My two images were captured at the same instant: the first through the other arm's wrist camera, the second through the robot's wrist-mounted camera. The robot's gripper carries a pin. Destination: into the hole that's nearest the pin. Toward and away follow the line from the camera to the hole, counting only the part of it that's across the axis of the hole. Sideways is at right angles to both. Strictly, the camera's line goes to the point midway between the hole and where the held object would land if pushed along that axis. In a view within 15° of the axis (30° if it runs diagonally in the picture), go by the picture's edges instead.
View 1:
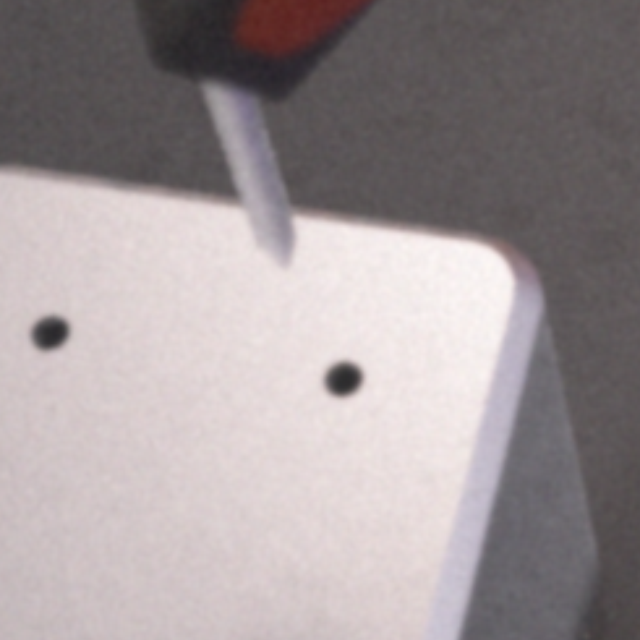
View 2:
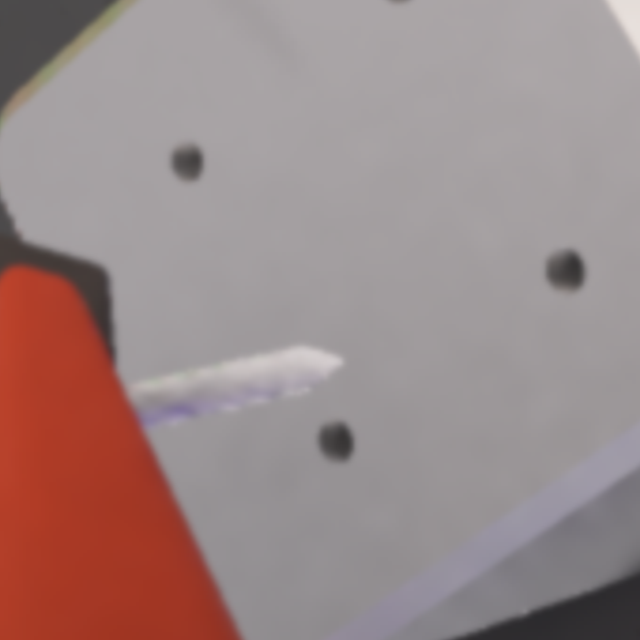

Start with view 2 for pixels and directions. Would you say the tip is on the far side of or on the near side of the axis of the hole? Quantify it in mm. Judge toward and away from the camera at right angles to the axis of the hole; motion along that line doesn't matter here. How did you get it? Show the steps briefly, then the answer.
View 2: tip at [339, 360], hole at [565, 271]
View 1: tip at [287, 269], hole at [343, 379]
Let g be the gap along the axis, d the offset away from view 2's camera, and s the offset downward in view 2
s ≈ 2.4 mm
In view 2 it looks 12.9 mm out along the axis: 0.54 g + 0.84 d - 0.01 s = 12.9
In view 1 it looks 7.0 mm out along the axis: 0.49 g - 0.49 d - 0.72 s = 7.0
Solving: g = 20.2 mm, d = 2.4 mm
Final answer: far side, 2.4 mm

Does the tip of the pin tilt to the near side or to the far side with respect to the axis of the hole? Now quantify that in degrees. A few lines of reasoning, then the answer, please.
If it were straight, the pin would be seen about 37° from end-on
It's seen about 35° from end-on
Its rear end leans 37 - 35 = 2° to the near side, so its tip points to the far side
Final answer: far side, 2°

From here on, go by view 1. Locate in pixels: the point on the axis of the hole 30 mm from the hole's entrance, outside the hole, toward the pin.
[238, 123]

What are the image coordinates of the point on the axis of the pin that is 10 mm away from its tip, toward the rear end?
[254, 169]

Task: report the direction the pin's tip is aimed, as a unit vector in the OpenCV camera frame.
[0.02, 0.44, 0.90]

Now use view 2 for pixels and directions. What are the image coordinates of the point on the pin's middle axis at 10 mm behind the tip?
[230, 385]

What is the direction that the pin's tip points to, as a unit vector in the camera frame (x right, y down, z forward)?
[0.60, -0.01, 0.80]

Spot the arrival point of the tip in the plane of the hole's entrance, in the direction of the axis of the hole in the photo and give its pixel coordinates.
[540, 318]

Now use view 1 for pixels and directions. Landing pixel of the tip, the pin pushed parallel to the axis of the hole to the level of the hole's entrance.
[351, 423]

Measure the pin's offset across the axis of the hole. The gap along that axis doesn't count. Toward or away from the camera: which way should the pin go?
Away from the camera

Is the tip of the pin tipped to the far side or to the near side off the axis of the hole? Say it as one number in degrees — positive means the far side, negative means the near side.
-1
